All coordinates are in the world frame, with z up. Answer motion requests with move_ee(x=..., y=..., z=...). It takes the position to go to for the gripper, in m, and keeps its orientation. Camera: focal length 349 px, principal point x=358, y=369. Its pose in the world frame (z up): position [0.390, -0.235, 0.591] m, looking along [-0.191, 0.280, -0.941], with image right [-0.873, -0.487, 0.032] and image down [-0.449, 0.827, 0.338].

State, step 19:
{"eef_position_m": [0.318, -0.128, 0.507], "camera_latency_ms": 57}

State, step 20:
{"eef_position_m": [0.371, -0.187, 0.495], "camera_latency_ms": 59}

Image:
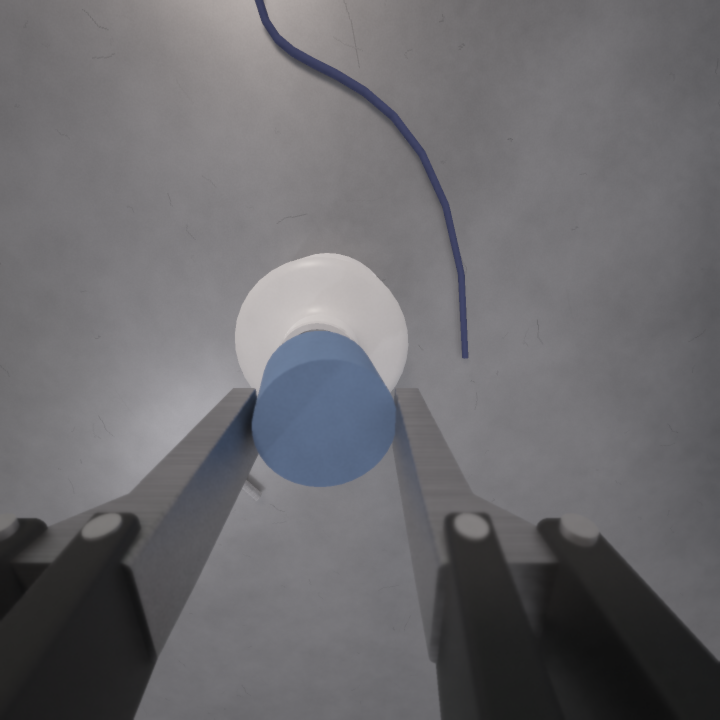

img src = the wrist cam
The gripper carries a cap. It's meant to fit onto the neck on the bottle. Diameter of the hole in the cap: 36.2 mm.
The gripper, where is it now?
[0.371, -0.187, 0.495]
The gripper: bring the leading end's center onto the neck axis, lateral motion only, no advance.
move_ee(x=0.374, y=-0.188, z=0.495)
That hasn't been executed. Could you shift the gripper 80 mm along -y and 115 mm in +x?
move_ee(x=0.486, y=-0.267, z=0.495)
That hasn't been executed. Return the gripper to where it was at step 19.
move_ee(x=0.318, y=-0.128, z=0.507)
